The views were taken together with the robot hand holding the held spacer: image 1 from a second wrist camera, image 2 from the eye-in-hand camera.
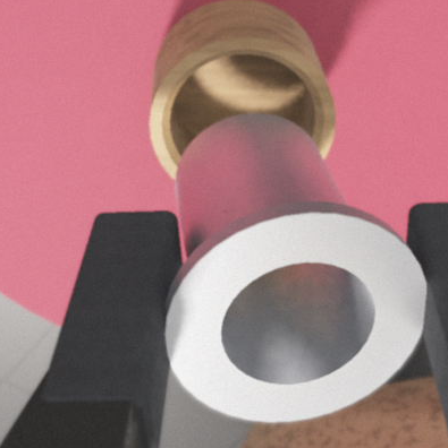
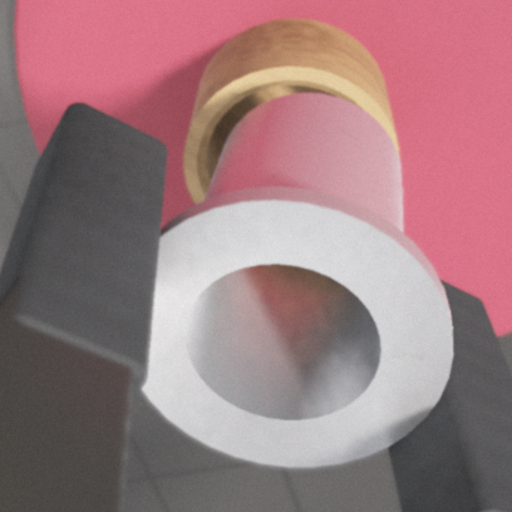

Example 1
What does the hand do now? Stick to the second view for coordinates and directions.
Tilt the held spacer's back end 5 degrees to the right and 2 degrees away from the viewer, pivoting on its leading end. Shift the held spacer 1.9 mm to the left and 3.0 mm away from the viewer. Then slide it straight in.
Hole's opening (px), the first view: (243,126)
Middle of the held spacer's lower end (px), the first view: (249,181)
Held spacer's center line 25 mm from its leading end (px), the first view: (294,313)
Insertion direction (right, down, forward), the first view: [-0.05, -0.53, 0.84]
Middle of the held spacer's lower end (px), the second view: (308,177)
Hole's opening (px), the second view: (290,167)
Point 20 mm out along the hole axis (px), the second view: (288,275)
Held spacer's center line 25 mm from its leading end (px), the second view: (283,330)
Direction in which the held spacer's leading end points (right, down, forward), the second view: [0.16, -0.50, 0.85]
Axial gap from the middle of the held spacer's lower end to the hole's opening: 7.6 mm
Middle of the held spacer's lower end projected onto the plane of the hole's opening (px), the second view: (308,142)
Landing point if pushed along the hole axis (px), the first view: (245,151)
